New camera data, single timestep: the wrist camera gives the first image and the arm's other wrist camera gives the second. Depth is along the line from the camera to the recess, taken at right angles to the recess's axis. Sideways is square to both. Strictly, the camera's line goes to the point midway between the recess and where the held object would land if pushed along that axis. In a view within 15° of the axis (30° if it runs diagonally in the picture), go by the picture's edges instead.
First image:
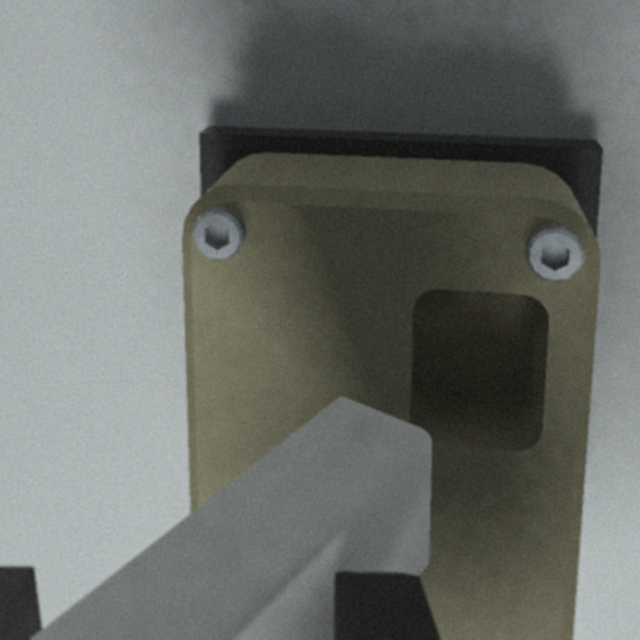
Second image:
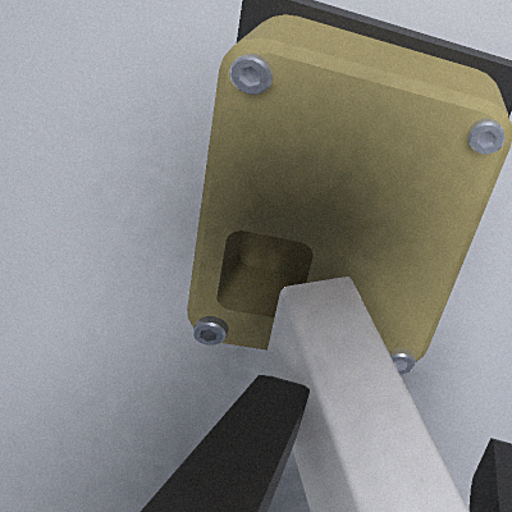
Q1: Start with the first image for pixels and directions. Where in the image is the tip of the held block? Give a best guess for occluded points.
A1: (383, 478)
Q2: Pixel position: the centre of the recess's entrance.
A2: (477, 371)
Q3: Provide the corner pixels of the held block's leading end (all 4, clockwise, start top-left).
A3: (338, 392), (434, 430), (430, 568), (338, 520)
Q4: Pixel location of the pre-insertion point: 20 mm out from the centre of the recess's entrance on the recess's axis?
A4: (485, 478)
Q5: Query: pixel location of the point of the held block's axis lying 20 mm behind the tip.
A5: (257, 603)
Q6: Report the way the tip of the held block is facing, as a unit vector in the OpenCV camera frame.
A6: [0.60, -0.18, 0.78]
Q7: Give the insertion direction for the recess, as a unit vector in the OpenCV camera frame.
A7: [0.16, -0.19, 0.97]
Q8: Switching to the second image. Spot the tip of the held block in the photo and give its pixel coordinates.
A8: (308, 316)
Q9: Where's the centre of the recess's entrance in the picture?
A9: (264, 277)
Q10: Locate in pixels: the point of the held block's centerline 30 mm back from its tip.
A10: (379, 498)
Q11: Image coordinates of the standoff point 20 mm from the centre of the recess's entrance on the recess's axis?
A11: (225, 368)
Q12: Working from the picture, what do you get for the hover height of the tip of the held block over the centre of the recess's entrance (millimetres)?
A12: 13.0 mm
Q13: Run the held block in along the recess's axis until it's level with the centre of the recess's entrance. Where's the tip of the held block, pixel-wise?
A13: (323, 263)
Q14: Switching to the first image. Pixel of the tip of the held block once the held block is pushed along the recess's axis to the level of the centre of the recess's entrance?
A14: (391, 410)
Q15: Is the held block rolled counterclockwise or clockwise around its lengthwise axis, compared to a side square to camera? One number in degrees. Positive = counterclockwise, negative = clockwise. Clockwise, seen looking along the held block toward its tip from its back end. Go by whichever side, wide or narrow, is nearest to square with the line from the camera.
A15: 35
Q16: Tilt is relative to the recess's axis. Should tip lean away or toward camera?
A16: away
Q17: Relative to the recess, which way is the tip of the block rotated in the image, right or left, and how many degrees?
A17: Right, 28 degrees
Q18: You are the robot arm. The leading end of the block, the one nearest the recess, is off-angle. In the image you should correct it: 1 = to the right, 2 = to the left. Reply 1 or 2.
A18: 2
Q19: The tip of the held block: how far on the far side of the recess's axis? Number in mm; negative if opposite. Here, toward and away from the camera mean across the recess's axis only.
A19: 6.0
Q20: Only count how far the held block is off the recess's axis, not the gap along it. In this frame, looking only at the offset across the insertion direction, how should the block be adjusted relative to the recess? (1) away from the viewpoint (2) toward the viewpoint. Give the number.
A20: 2
